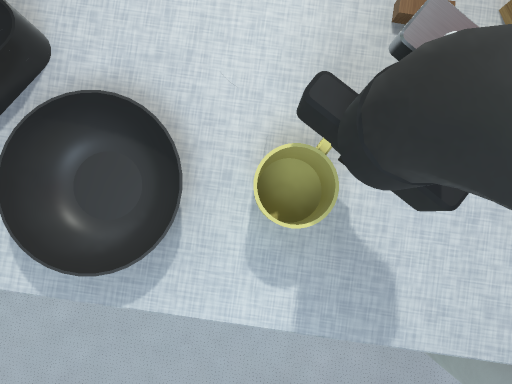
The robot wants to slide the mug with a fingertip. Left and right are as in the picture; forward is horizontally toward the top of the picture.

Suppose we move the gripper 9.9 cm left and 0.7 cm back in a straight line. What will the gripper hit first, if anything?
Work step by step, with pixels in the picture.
Path of the gripper's tip: [351, 160] to [252, 167]
Height above the table: 6.4 cm to 6.4 cm
After 1.3 cm, a finger hits the mug at [325, 155].
Answer: The mug
